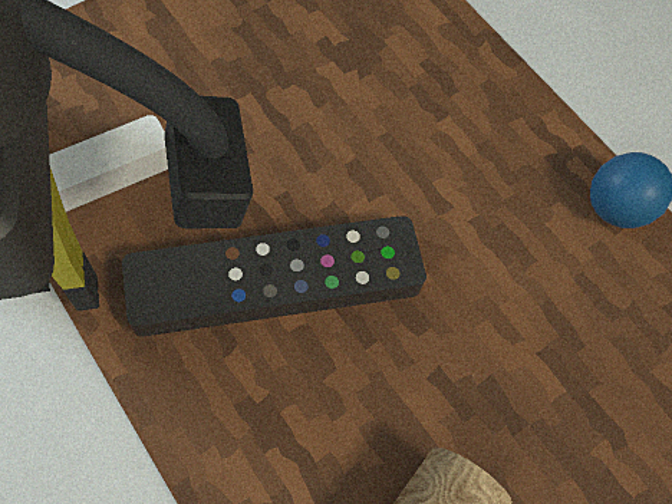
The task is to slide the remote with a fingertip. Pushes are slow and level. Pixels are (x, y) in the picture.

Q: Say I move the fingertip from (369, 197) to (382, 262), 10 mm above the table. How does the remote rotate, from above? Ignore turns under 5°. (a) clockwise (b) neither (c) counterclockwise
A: a
